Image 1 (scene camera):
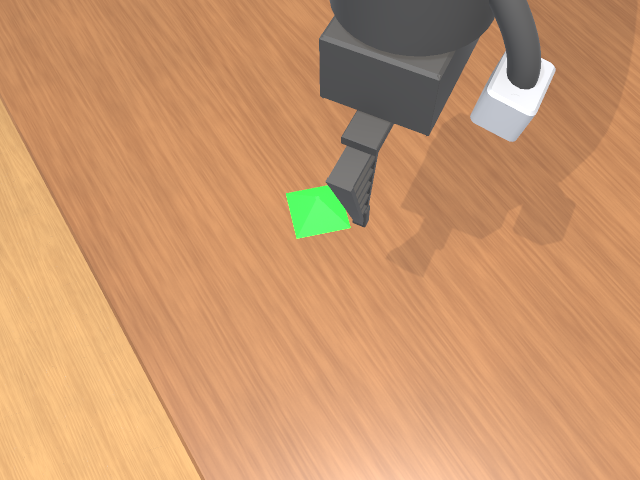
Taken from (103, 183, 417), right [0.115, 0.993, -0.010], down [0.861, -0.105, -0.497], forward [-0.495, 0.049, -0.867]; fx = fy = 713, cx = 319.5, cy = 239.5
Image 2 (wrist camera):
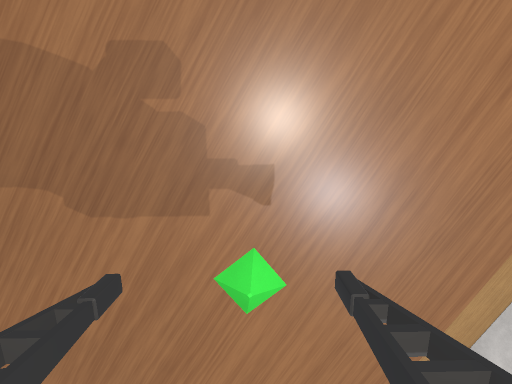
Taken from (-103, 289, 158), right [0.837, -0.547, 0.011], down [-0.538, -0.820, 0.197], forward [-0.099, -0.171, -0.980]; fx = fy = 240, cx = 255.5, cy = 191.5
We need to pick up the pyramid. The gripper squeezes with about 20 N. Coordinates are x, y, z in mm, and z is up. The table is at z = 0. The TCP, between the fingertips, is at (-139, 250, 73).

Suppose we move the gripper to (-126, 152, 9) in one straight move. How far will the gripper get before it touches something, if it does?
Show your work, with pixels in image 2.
Path of the gripper's tip: (229, 281) to (330, 325)
Height above the table: 73 mm to 9 mm
Nothing is in the way.
Answer: All the way

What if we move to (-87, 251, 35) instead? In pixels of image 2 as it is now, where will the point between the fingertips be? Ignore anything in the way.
(318, 189)

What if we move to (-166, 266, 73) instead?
(147, 284)

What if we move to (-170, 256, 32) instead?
(185, 260)

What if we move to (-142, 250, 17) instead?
(233, 232)

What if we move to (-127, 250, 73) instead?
(254, 265)

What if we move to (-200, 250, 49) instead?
(134, 314)

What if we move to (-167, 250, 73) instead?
(171, 315)

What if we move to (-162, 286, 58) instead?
(142, 226)
